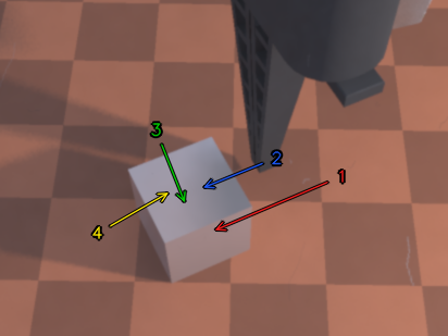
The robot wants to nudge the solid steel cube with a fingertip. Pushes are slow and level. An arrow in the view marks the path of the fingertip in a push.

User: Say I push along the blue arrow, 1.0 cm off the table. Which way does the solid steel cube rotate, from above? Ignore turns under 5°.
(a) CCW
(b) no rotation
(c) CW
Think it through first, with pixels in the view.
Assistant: The push goes from [262, 163] to [204, 187].
In the view, it goes mostly left.
The center of mass is at [191, 211]. Projected to the push's height, it's at [192, 223].
The push's line passes above the center of mass.
Pushing left, above the center of mass, turns it counterclockwise.
Answer: a
